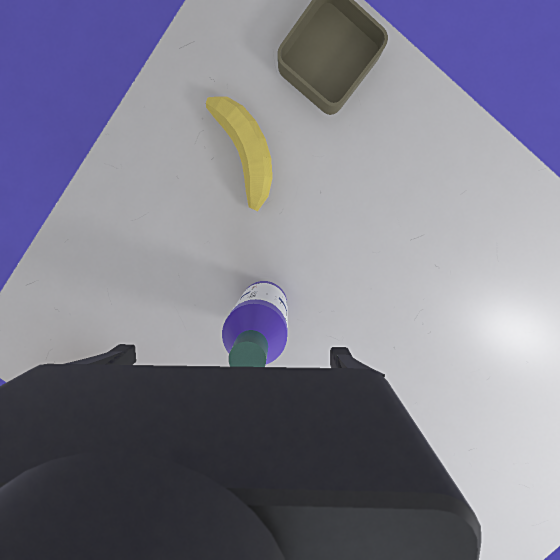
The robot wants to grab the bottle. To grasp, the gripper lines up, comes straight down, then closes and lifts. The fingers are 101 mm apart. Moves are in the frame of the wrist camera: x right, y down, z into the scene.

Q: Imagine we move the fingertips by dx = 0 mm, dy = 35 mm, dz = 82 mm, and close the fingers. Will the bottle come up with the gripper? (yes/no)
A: no
